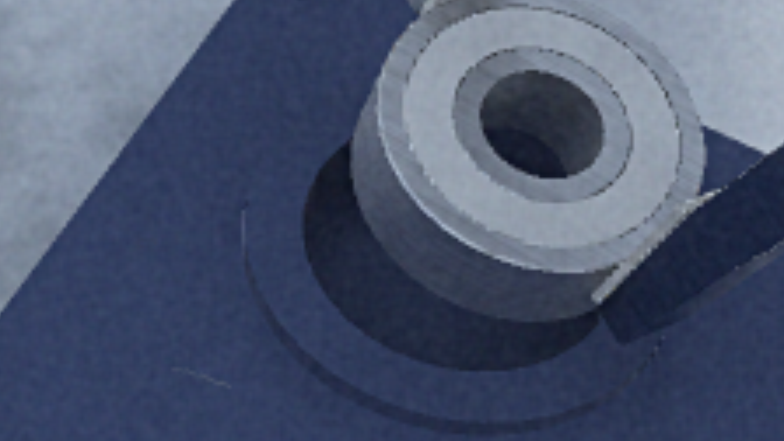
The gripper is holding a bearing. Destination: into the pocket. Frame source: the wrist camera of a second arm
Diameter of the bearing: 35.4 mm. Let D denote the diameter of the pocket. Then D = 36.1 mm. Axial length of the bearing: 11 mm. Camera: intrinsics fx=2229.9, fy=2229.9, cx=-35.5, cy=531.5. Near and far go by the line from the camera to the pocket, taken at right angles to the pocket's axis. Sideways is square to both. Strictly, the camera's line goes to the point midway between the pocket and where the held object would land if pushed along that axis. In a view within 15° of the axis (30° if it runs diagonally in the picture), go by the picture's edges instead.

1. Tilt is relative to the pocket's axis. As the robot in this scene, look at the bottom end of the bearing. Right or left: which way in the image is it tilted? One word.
left
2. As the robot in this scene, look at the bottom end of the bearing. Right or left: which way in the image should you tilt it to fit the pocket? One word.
right
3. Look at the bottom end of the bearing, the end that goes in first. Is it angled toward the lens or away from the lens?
away
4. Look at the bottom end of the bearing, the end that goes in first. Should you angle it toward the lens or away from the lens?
toward
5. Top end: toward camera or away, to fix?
away
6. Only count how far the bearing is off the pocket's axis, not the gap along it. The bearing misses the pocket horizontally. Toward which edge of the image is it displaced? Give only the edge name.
right
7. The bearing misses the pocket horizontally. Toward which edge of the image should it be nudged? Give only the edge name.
left
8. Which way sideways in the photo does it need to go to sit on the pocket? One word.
left
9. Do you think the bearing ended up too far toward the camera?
No
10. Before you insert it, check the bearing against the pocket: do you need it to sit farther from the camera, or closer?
Closer
